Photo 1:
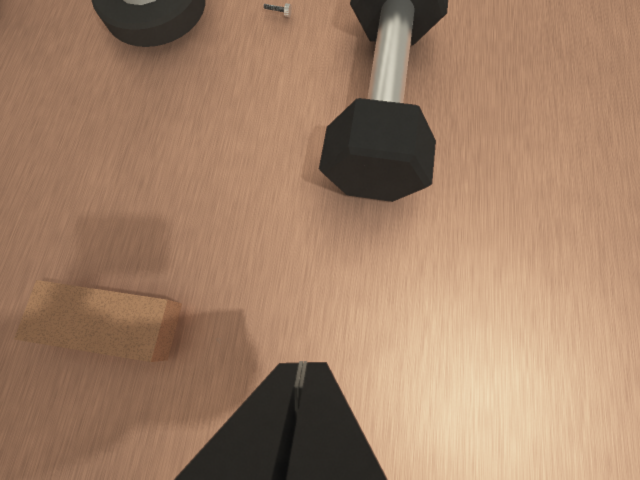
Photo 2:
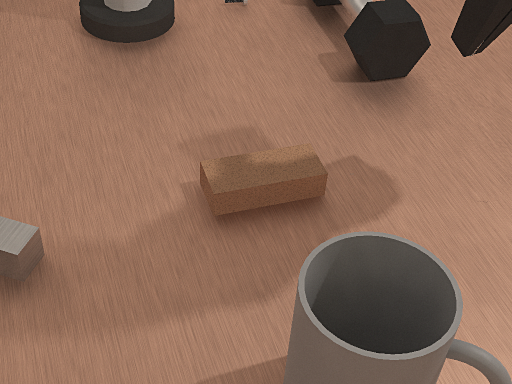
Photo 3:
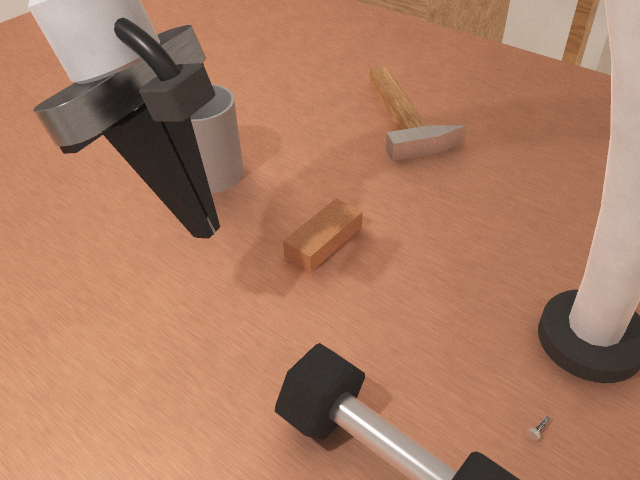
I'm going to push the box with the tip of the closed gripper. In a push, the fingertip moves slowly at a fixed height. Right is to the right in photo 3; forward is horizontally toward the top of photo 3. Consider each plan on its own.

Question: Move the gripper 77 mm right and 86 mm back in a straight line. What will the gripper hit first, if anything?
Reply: Nothing

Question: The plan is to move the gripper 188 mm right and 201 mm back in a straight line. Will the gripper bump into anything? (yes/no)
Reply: no

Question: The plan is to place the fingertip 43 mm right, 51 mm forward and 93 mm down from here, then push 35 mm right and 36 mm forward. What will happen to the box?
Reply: It slides along with almost no turn.

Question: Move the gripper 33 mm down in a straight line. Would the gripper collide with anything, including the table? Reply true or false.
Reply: false

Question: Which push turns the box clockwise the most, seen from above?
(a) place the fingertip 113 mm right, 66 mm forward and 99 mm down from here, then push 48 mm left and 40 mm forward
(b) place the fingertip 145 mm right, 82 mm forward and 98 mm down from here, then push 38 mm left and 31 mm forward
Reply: (a)

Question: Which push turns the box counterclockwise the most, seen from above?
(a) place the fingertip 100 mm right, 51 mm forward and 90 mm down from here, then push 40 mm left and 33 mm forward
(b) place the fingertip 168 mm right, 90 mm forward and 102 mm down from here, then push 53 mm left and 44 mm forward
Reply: (b)
